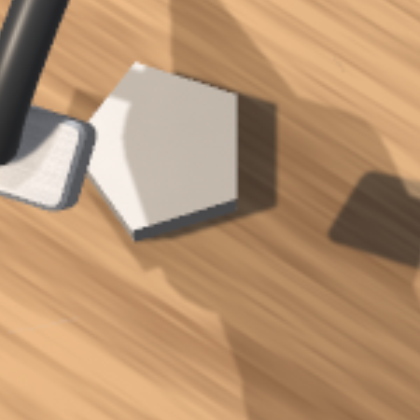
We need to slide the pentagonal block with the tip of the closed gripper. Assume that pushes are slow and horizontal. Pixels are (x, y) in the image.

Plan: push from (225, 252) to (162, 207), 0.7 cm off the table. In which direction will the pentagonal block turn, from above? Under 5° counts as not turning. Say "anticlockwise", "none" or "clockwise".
clockwise

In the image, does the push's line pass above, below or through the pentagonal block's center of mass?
Below it

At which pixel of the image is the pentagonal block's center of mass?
(162, 152)

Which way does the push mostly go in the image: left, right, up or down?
left
